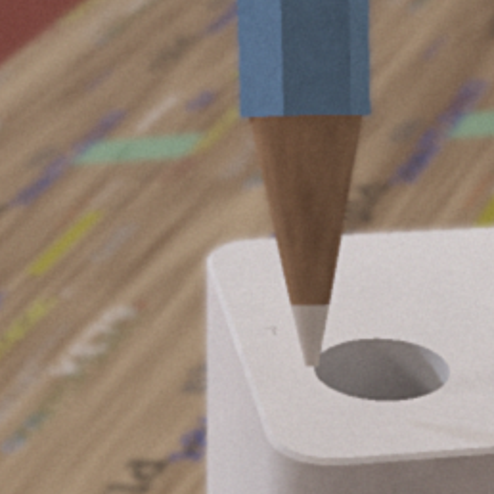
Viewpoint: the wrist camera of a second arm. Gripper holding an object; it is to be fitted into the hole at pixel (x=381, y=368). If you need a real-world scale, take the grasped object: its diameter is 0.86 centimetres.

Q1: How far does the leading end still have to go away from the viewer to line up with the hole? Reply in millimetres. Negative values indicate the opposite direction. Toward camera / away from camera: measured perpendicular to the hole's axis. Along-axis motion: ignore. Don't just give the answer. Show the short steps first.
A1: Leading end at (311, 365), hole at (381, 368)
Gap along the axis ≈ 2.3 mm
Pushed straight in, it lands at (310, 396)
Its miss has a component of 30.9 px toward the viewer
Scale that way ≈ 6.94 px/mm
Offset = 30.9 / 6.94 = 4.5 mm
Answer: 4.5
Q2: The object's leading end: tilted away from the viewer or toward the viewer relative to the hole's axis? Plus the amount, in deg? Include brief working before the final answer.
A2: If it were straight, the object would be seen about 63° from end-on
It's seen about 84° from end-on
Its back end leans 84 - 63 = 21° away from the viewer, so its leading end points toward the viewer
Answer: Toward, 21°
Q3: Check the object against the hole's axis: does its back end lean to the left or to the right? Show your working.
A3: Leading end at (311, 365)
20 mm back along its center line: (304, 56)
If it were straight, that would be at (320, 71)
The difference has a component of 19.6 px to the left
At about 16.07 px/mm, that's 19.6 / 16.07 = 1.2 mm
Its back end leans asin(1.2 / 20) = 3° that way, so its leading end points to the right
Answer: Left
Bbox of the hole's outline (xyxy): [313, 338, 449, 401]
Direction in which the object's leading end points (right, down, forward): [0.02, 0.99, 0.10]
